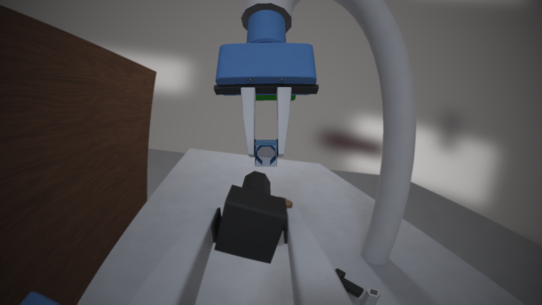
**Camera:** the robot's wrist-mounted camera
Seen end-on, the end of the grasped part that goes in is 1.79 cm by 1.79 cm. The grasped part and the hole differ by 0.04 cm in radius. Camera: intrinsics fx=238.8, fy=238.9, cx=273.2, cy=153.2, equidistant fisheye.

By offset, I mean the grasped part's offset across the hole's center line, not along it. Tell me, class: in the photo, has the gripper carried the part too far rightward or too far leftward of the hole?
It has carried it too far leftward.
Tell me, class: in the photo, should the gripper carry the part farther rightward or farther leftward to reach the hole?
It should carry it farther rightward.
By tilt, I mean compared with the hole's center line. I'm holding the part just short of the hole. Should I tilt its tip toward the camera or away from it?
Toward the camera.
